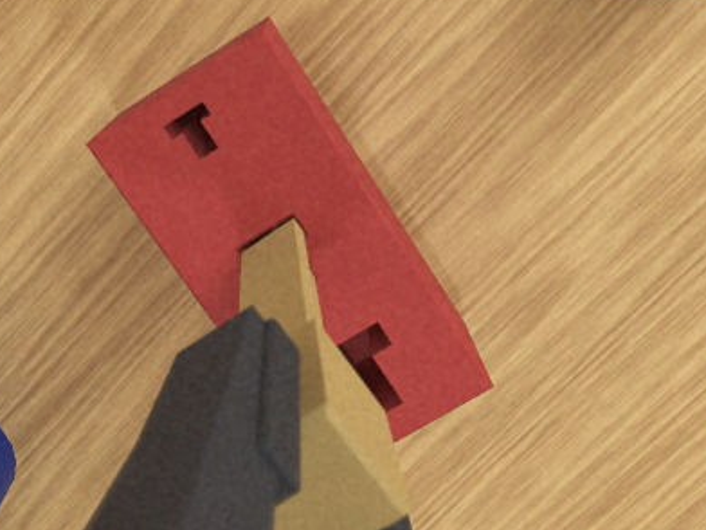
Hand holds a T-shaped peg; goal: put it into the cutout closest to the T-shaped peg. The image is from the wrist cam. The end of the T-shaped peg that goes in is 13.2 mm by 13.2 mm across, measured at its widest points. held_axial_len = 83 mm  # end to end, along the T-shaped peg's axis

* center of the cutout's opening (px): (282, 260)
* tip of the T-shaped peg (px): (285, 259)
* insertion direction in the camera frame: [0.00, -0.24, 0.97]
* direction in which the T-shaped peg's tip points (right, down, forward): [-0.04, -0.25, 0.97]
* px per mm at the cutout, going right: 4.7
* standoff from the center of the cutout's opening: 0 mm
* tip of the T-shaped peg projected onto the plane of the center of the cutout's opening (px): (285, 259)
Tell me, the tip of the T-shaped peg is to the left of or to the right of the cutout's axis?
right
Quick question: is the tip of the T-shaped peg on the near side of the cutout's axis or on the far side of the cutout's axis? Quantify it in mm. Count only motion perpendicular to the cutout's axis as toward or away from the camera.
0 mm
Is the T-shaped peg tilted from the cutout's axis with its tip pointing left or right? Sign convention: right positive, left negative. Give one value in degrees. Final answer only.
-2
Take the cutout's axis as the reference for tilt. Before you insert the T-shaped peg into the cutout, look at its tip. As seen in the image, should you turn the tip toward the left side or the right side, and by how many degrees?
The right side, 2 degrees
